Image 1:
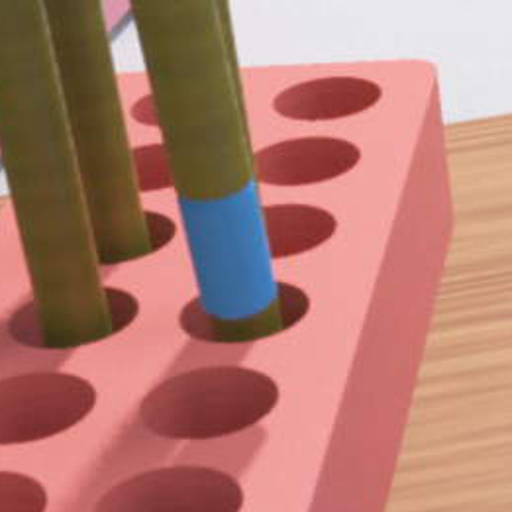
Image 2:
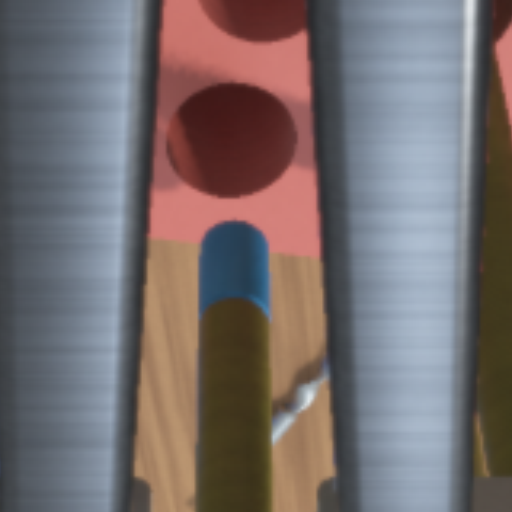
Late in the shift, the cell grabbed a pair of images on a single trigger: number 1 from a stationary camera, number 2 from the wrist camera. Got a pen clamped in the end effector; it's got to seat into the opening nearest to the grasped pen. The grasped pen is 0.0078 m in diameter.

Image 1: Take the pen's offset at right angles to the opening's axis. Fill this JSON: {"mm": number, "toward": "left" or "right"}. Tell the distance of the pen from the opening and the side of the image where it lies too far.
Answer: {"mm": 5, "toward": "right"}
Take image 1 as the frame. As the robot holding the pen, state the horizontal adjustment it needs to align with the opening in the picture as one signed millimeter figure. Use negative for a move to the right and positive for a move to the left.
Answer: +5 mm
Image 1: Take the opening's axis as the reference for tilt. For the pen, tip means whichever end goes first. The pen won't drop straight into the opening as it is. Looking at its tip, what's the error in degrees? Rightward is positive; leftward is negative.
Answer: +2°
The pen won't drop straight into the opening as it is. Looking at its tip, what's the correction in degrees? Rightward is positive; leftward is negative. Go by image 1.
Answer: -2°
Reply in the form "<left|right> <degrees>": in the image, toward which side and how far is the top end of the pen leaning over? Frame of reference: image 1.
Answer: left 2
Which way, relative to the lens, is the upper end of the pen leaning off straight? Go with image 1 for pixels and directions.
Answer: Toward the lens
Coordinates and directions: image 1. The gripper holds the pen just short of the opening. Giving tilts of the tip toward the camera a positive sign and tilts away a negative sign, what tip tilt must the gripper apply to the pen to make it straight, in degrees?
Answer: +2°
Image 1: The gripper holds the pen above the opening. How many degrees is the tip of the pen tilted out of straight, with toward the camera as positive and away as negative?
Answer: -2°
